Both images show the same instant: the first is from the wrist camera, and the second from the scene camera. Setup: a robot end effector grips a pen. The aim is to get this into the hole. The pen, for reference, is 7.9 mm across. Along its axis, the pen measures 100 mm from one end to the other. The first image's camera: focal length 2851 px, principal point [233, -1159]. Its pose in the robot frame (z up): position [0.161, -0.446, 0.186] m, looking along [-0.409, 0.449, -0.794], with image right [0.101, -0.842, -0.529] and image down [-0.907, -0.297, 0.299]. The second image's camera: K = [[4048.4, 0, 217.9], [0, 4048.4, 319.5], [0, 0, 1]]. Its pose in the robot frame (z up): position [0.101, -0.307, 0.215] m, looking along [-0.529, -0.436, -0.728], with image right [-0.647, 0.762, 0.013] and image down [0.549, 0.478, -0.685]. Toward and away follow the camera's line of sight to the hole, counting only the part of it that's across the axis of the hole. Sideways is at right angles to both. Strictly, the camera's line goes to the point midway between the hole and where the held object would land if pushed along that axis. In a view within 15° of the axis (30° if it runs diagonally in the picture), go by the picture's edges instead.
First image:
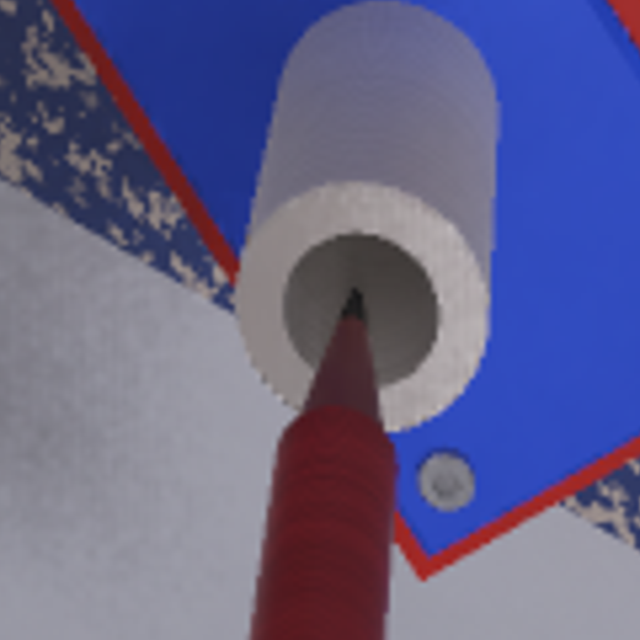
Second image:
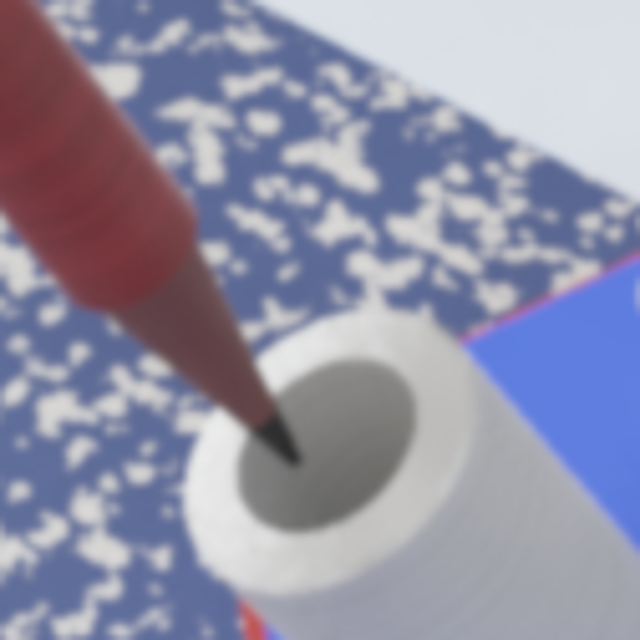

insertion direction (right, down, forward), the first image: [0.11, -0.02, 0.99]
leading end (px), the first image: [355, 294]
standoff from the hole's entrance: 0.0019 m
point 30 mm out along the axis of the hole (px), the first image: [325, 574]
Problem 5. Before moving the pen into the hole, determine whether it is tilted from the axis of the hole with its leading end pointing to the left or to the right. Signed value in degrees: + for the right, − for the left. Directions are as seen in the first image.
-1
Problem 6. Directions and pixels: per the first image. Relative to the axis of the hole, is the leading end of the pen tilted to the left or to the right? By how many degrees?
1° left
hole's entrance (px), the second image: [325, 444]
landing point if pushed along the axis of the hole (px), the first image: [357, 279]
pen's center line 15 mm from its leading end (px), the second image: [159, 287]
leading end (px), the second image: [296, 461]
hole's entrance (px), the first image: [360, 311]
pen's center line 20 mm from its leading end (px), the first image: [334, 484]
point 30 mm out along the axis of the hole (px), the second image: [26, 121]
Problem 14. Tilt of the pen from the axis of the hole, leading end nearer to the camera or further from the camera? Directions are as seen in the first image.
nearer
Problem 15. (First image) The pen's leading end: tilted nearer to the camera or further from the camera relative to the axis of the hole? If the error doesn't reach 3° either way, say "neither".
nearer
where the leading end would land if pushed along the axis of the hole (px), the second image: [313, 480]
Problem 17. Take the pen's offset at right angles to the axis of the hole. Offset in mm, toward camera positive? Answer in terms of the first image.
2.2 mm
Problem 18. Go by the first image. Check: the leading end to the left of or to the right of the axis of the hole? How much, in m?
0.0005 m left
